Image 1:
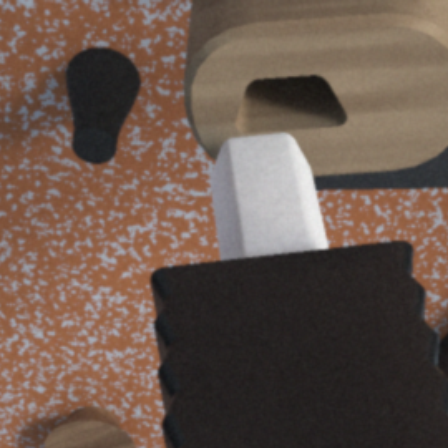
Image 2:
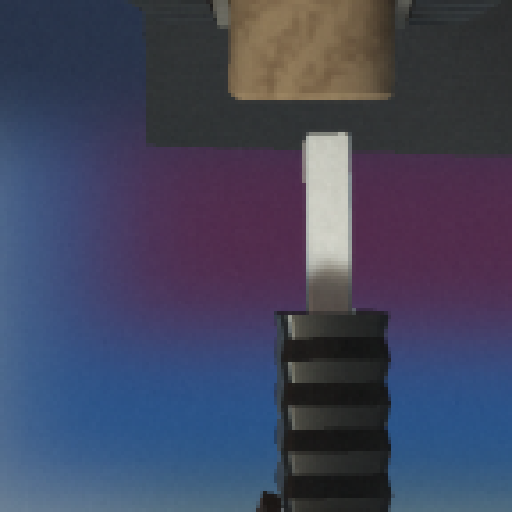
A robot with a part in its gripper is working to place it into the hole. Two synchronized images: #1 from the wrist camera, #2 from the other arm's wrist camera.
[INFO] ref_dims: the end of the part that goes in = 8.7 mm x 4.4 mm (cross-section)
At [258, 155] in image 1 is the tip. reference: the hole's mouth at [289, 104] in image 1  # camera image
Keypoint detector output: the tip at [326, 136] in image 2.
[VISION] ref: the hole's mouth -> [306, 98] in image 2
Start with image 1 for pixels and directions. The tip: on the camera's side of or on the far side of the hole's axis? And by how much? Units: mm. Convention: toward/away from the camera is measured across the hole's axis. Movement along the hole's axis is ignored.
Far side, 2.5 mm
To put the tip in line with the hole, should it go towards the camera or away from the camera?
Towards
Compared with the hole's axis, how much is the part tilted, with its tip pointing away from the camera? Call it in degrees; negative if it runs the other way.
0
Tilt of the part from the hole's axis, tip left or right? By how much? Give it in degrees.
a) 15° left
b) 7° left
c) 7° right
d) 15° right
b
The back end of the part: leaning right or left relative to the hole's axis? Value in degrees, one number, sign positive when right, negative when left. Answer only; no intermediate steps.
7
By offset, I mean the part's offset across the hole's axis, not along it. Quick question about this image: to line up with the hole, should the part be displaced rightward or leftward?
It should be displaced rightward.
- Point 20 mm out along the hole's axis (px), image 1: [289, 263]
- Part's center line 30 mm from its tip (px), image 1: [308, 428]
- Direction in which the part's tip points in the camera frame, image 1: [-0.17, -0.76, 0.63]
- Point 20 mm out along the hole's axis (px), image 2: [304, 292]
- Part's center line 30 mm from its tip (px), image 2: [330, 426]
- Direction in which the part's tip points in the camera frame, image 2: [-0.01, -1.00, 0.02]
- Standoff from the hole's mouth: 4.0 mm
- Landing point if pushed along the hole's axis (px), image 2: [326, 97]
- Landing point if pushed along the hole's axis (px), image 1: [259, 126]
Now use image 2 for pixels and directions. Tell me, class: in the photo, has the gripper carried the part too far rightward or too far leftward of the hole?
It has carried it too far rightward.
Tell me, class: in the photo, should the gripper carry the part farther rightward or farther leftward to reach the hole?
It should carry it farther leftward.
